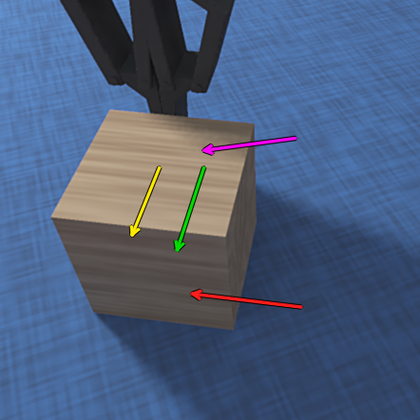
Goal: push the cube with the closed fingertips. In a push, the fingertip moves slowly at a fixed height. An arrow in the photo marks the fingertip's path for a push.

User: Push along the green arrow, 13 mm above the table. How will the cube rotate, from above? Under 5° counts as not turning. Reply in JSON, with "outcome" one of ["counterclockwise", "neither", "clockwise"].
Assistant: {"outcome": "neither"}
